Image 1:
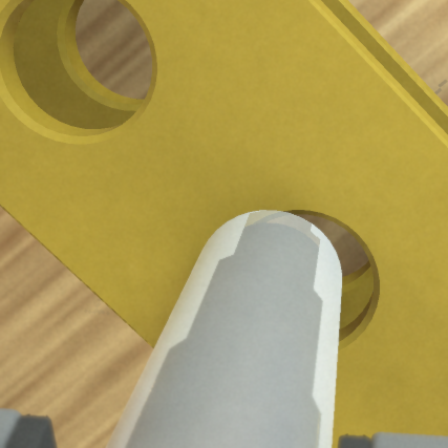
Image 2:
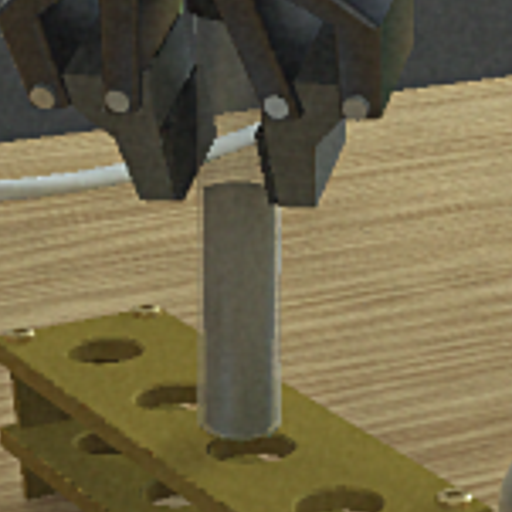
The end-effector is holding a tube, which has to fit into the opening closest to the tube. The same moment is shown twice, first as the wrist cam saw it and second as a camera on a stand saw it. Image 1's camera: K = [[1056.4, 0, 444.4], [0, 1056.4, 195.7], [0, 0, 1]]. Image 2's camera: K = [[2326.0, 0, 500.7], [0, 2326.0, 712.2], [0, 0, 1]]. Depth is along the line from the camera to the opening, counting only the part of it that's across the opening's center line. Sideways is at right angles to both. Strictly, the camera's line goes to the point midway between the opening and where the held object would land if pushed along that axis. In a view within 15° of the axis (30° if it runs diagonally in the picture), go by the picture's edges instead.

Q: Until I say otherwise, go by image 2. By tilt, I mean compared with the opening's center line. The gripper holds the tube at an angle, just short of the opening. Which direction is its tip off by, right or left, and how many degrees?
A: Left, 3 degrees
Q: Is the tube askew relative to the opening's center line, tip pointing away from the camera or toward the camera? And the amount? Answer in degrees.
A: away, 1°
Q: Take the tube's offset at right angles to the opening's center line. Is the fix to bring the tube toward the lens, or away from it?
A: Toward the lens, 3 mm.
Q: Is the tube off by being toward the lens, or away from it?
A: Away from the lens, 3 mm.
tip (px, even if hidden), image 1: (270, 276)
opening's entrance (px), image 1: (300, 285)
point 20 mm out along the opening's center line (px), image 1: (277, 352)
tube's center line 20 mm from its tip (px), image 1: (252, 344)
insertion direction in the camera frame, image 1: [-0.01, -0.25, 0.97]
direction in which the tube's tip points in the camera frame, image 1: [-0.07, -0.26, 0.96]
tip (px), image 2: (239, 427)
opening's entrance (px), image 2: (251, 446)
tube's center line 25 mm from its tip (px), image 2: (239, 312)
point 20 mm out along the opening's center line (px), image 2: (246, 354)
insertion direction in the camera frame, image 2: [0.00, 0.88, 0.47]
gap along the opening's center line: 3 mm
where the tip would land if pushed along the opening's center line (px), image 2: (239, 442)
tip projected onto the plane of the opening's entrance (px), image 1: (274, 268)
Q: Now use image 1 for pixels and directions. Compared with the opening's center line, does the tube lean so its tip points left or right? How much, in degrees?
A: left, 3°
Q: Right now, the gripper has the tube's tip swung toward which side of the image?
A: Left
